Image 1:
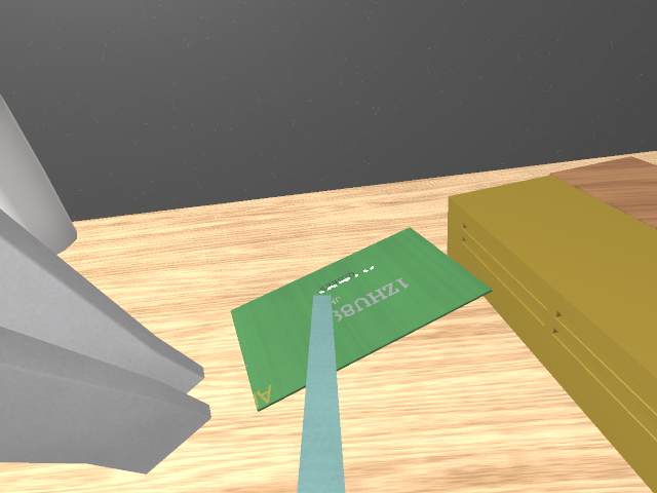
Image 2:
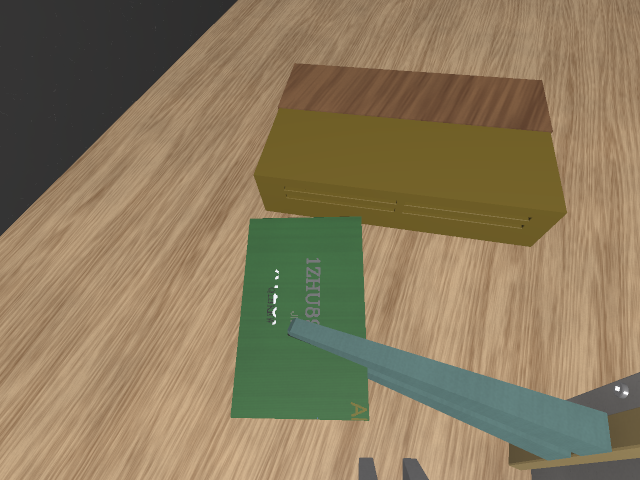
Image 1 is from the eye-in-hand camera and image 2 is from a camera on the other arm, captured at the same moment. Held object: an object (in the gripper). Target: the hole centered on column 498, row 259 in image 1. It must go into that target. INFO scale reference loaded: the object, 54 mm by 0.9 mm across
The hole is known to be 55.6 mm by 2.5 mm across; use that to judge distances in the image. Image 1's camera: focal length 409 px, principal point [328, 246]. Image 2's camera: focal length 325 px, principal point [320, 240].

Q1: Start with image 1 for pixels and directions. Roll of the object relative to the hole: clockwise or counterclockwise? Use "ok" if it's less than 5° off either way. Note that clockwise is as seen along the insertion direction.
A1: ok
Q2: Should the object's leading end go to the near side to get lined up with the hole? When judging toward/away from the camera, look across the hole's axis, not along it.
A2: Yes
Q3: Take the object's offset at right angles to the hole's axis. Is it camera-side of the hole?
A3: No.
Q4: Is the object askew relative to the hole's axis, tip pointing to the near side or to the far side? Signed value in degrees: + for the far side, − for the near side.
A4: 3
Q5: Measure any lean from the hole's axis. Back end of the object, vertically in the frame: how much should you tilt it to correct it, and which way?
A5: 13°, up
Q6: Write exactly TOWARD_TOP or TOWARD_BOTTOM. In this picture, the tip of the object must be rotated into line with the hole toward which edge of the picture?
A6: TOWARD_BOTTOM
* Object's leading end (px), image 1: [445, 254]
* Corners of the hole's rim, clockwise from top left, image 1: [462, 223], [547, 302], [546, 309], [462, 228]
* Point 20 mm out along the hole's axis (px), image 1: [445, 271]
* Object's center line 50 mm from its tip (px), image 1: [331, 309]
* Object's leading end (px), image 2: [305, 217]
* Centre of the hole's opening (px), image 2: [338, 195]
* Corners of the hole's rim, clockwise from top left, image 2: [283, 186], [396, 201], [395, 204], [284, 189]
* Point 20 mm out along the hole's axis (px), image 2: [331, 229]
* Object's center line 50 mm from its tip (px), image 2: [301, 323]
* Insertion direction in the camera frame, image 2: [0.19, -0.86, 0.48]
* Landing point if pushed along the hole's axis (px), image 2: [310, 195]
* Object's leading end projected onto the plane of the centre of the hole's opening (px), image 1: [478, 247]
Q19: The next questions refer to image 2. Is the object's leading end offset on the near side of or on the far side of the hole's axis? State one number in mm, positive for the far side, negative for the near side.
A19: 5.4
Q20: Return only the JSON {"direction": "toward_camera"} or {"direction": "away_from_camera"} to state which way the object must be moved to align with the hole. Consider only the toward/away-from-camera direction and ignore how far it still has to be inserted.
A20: {"direction": "toward_camera"}
